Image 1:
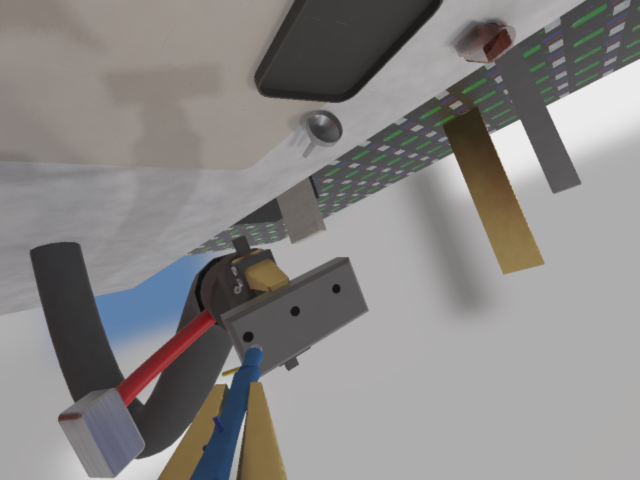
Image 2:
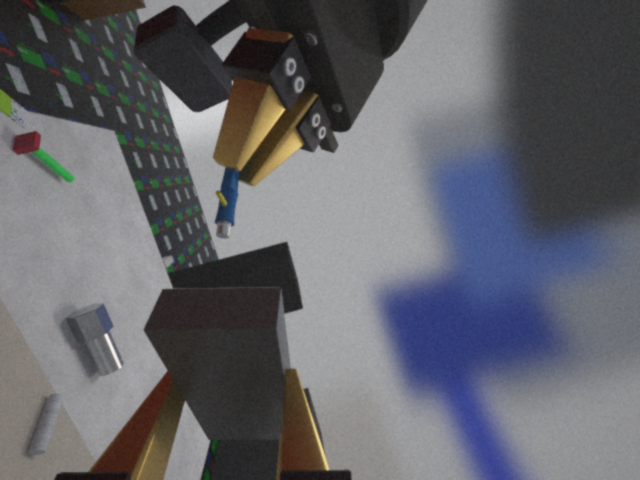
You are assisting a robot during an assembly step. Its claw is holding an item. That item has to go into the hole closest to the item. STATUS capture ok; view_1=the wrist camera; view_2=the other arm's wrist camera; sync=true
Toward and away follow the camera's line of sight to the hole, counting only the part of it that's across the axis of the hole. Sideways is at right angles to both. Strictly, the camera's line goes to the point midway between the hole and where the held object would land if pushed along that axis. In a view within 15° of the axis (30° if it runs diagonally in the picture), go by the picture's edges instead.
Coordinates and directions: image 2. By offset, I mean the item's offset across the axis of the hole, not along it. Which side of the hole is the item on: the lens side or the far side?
the lens side

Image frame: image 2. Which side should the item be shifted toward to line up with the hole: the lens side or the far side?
the far side

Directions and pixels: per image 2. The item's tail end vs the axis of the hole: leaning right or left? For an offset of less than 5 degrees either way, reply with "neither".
Left

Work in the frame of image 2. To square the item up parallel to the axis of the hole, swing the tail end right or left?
Right

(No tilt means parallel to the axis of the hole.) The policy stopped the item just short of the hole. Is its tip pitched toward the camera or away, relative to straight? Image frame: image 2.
Its tip is pitched away from the camera.

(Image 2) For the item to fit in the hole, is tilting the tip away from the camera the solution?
No
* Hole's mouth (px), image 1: (248, 336)
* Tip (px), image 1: (256, 349)
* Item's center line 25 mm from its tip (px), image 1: (242, 387)
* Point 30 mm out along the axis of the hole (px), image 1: (266, 353)
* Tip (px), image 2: (222, 236)
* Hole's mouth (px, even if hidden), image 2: (211, 297)
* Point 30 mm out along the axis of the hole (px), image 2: (231, 234)
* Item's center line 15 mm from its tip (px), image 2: (228, 199)
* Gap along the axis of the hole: 26 mm
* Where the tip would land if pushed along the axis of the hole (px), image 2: (203, 292)
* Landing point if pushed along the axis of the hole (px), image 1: (242, 335)

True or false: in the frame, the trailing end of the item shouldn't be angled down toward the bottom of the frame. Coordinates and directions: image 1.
True

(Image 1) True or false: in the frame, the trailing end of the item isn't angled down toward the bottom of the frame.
False
